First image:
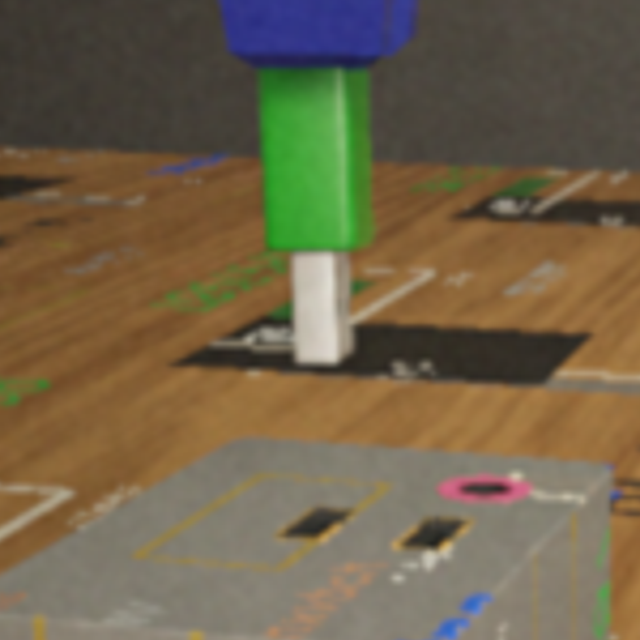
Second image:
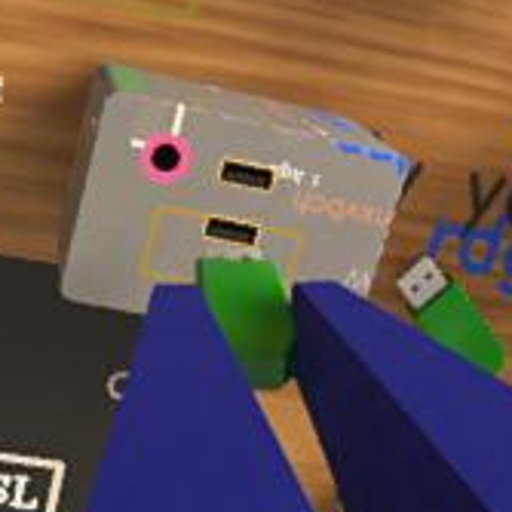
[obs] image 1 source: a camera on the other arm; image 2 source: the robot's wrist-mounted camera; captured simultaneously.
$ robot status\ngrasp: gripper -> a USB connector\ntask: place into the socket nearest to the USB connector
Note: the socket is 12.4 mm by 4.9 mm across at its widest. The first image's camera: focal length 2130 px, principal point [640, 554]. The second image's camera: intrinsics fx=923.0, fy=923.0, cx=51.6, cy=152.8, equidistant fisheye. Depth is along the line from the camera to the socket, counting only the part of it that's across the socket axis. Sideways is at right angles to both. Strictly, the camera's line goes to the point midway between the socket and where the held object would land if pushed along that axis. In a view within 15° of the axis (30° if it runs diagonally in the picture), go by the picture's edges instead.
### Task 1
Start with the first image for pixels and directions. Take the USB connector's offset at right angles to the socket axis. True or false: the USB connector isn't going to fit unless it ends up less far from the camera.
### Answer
True
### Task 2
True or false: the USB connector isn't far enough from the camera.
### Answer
False
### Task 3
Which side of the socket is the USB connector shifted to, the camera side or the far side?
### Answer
The far side, 3.5 mm.
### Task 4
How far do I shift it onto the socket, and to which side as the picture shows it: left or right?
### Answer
1.3 mm to the left
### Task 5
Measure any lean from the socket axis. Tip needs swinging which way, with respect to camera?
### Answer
Away from the camera.
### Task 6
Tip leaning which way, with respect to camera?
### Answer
Toward the camera.
